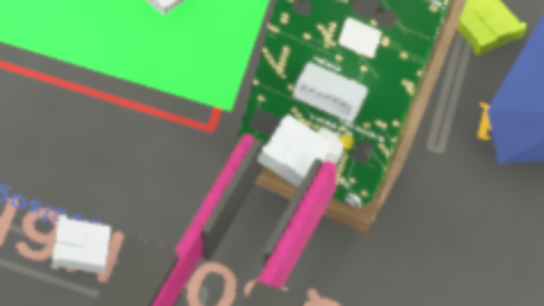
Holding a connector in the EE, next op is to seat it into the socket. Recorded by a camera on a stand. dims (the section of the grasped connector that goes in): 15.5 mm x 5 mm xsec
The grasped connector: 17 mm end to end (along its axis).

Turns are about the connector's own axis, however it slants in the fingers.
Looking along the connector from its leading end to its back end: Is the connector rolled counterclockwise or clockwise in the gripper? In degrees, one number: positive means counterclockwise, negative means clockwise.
24
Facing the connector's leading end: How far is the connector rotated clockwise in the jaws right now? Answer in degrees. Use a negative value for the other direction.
-24
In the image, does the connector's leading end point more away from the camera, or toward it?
away
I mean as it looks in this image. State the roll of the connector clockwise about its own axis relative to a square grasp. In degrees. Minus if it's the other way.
24
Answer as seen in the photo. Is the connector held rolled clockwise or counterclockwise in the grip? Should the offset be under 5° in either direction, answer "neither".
clockwise
